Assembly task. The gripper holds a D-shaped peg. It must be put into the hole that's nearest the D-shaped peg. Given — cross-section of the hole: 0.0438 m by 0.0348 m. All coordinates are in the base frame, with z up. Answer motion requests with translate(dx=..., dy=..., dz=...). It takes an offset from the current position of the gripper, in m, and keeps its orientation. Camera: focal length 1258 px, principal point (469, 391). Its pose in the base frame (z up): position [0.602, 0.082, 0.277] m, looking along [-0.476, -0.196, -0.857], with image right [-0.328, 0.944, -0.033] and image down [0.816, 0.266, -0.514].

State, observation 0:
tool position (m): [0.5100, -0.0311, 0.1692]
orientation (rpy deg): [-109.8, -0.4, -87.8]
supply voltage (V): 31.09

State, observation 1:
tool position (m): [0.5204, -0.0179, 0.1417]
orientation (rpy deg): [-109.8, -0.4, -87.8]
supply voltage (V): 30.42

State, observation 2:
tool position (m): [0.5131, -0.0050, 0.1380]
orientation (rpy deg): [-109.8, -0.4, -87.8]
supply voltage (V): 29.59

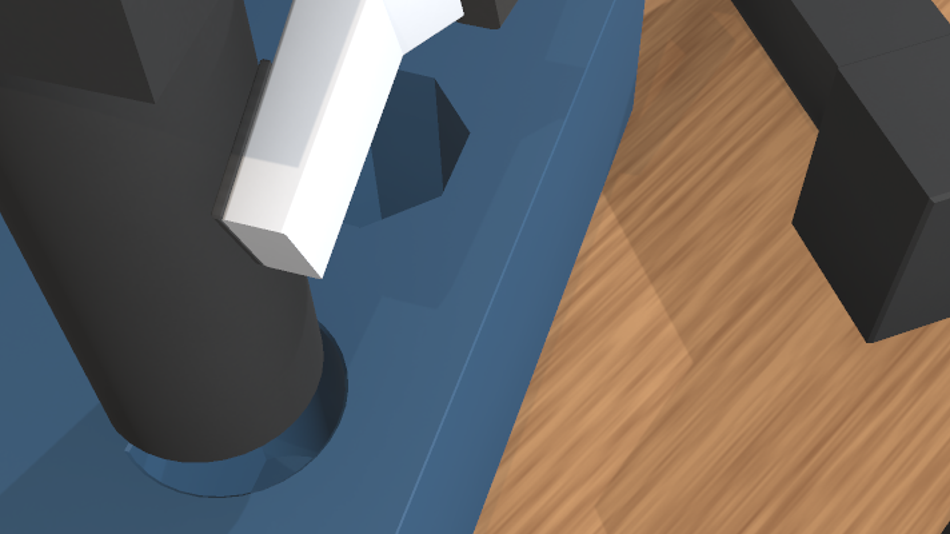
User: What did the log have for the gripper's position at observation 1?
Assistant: [0.5204, -0.0179, 0.1417]

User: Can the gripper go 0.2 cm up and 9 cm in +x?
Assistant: translate(dx=0.0900, dy=0.0000, dz=0.0020)

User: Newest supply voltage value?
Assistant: 29.59 V
